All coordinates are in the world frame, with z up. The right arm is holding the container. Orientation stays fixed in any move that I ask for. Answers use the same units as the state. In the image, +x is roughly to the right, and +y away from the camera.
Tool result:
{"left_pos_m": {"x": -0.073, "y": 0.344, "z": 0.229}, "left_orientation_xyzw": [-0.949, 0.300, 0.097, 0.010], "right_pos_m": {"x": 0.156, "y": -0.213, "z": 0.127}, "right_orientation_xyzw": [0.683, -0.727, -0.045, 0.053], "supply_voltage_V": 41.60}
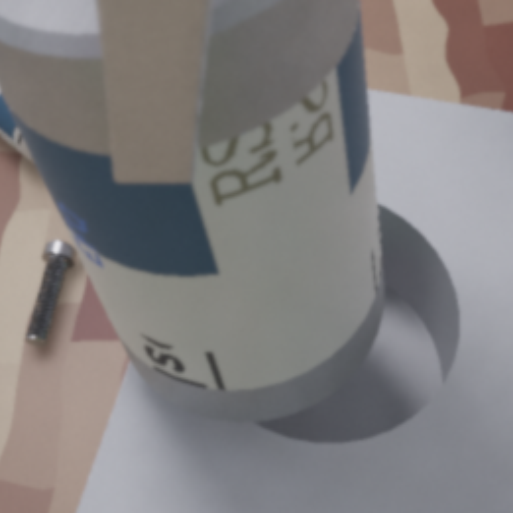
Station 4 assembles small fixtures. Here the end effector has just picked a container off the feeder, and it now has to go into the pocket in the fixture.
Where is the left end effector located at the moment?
{"x": -0.073, "y": 0.344, "z": 0.229}

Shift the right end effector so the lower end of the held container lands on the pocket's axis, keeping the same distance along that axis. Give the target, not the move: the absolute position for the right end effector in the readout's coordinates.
{"x": 0.171, "y": -0.214, "z": 0.127}
